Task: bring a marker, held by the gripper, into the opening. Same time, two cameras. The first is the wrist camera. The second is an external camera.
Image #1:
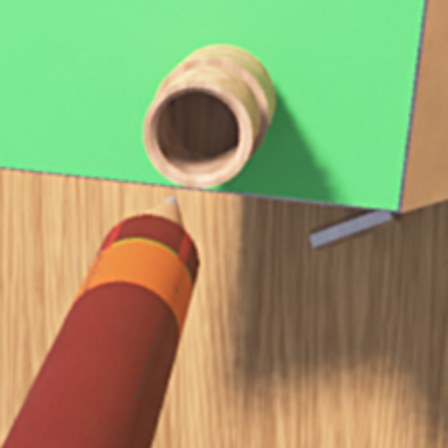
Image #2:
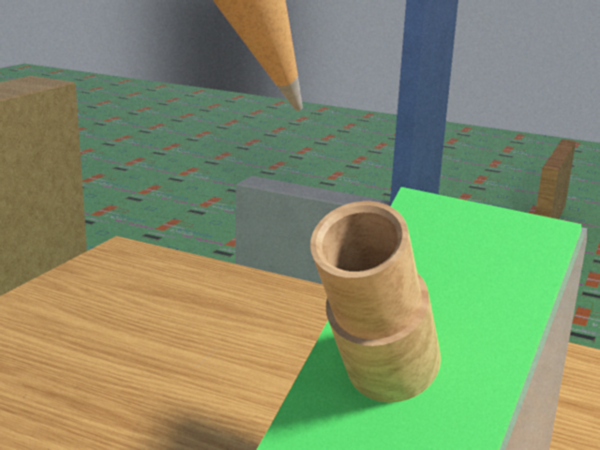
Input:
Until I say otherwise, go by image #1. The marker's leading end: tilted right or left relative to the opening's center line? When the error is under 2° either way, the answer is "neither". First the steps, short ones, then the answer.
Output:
Leading end at (172, 200)
50 mm back along its center line: (137, 293)
If it were straight, that would be at (130, 268)
The difference has a component of 5.5 px right
At about 6.07 px/mm, that's 5.5 / 6.07 = 0.9 mm
Its rear end leans asin(0.9 / 50) = 1° that way, so its leading end points left
=> neither
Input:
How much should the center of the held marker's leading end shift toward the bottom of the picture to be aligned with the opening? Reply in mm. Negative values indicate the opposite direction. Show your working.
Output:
Leading end at (172, 200), opening at (197, 134)
Gap along the axis ≈ 43.7 mm
Pushed straight in, it lands at (198, 159)
Its miss has a component of 24.5 px toward the bottom of the picture
Scale that way ≈ 4.19 px/mm
Offset = 24.5 / 4.19 = 5.8 mm
=> -5.8
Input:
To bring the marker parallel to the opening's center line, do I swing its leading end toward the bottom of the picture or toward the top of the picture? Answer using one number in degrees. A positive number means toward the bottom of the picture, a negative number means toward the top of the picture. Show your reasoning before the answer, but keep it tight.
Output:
Leading end at (172, 200)
50 mm back along its center line: (137, 293)
If it were straight, that would be at (130, 268)
The difference has a component of 25.3 px toward the bottom of the picture
At about 5.81 px/mm, that's 25.3 / 5.81 = 4.4 mm
Its rear end leans asin(4.4 / 50) = 5° that way, so its leading end points toward the top of the picture
=> 5
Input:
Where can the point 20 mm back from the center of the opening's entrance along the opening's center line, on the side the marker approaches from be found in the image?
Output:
(186, 150)
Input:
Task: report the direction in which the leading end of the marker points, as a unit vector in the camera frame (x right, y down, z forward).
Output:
[0.00, -0.35, 0.94]
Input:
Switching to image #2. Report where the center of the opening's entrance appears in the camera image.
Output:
(358, 237)
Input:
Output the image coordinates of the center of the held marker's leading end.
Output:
(298, 108)
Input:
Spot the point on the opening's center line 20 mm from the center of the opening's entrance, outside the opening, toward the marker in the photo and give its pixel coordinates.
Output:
(343, 184)
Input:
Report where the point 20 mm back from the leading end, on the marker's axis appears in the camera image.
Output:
(267, 34)
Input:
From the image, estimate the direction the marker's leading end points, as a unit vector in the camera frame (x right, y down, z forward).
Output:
[0.32, 0.64, 0.70]
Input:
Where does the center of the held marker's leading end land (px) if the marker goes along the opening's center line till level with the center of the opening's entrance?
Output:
(337, 234)
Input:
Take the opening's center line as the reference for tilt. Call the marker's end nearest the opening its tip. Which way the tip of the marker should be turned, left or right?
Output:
It should be turned to the left.
